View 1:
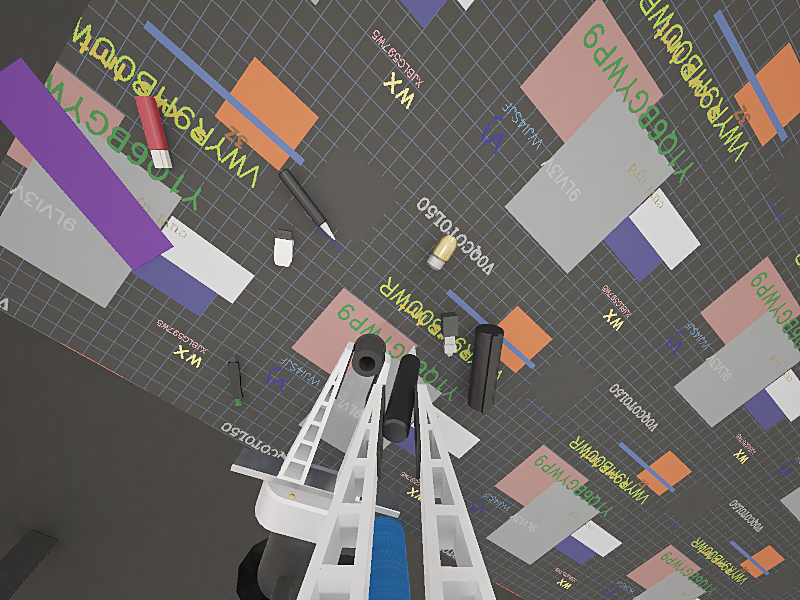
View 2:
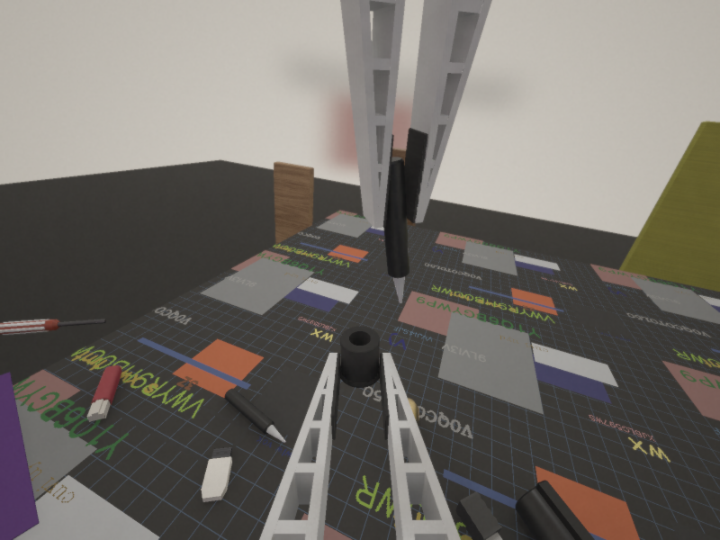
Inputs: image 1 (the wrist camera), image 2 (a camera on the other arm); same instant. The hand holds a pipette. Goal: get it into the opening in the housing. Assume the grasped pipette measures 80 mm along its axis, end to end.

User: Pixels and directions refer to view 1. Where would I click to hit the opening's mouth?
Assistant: (366, 363)
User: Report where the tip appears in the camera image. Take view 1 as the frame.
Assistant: (413, 347)
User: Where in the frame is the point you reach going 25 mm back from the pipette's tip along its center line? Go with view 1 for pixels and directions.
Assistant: (409, 366)
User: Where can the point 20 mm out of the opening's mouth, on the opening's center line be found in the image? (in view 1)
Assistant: (363, 380)
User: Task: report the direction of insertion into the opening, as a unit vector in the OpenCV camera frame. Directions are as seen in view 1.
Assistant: [0.01, -0.32, 0.95]
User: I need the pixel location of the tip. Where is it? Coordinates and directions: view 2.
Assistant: (400, 302)
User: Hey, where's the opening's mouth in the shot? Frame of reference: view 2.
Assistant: (360, 338)
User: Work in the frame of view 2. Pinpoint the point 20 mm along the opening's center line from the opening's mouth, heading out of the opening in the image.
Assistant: (360, 306)
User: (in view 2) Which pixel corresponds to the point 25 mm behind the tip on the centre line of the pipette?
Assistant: (398, 265)
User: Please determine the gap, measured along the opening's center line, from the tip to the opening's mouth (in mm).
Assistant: 5.2
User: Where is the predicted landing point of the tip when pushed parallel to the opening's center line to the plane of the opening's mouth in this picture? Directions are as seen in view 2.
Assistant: (400, 310)
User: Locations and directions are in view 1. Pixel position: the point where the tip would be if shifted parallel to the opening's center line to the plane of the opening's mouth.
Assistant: (413, 343)
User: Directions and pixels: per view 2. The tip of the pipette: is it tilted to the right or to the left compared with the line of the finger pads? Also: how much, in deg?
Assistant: 8° right
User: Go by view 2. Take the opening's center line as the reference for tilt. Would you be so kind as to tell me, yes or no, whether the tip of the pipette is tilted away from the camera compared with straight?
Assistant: Yes
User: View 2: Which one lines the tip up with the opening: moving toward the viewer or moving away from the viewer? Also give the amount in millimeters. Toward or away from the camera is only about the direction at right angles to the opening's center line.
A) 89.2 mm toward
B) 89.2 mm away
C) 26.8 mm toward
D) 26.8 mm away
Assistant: C
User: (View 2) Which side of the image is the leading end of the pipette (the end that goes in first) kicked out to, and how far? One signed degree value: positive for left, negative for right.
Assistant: -7°
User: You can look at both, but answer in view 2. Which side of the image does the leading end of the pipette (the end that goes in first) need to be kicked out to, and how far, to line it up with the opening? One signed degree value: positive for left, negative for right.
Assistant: 7°
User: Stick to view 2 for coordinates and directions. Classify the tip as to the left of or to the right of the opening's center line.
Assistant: Right
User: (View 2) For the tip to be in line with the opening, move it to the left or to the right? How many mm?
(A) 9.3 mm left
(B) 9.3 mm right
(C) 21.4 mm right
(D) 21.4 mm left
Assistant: D
